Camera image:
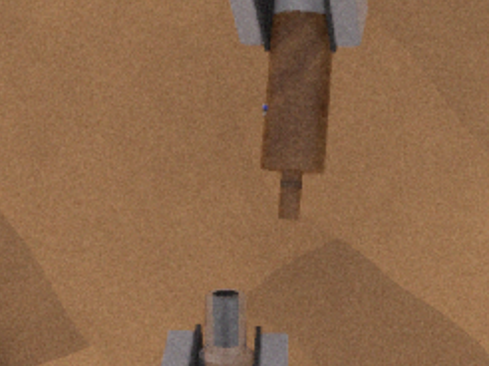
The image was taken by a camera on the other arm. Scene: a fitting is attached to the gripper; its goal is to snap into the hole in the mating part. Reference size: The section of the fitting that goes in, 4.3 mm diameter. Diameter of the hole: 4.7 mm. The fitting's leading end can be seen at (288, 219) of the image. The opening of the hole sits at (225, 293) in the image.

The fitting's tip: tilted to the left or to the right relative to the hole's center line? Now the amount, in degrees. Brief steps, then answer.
Tip at (288, 219)
30 mm back along its center line: (299, 72)
If it were straight, that would be at (290, 69)
The difference has a component of 10.5 px to the right
At about 4.94 px/mm, that's 10.5 / 4.94 = 2.1 mm
Its back end leans asin(2.1 / 30) = 4° that way, so its tip points to the left
Final answer: Left, 4°

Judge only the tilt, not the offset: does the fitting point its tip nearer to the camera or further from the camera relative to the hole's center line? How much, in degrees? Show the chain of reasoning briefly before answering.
If it were straight, the fitting would be seen about 82° from end-on
It's seen about 90° from end-on
Its back end leans 90 - 82 = 8° further from the camera, so its tip points nearer to the camera
Final answer: Nearer, 8°

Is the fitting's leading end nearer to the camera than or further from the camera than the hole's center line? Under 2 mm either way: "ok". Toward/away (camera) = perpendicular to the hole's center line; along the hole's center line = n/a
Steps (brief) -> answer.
Tip at (288, 219), hole at (225, 293)
Gap along the axis ≈ 11.6 mm
Pushed straight in, it lands at (287, 275)
Its miss has a component of 18.3 px further from the camera
Scale that way ≈ 1.24 px/mm
Offset = 18.3 / 1.24 = 14.8 mm
Final answer: Further

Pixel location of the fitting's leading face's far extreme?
(287, 219)

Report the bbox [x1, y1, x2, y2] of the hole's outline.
[212, 290, 238, 296]

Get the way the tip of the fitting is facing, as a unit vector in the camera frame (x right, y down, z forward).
[-0.08, 0.99, -0.12]

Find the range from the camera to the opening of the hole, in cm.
12.5 cm

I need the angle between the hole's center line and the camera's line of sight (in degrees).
75°
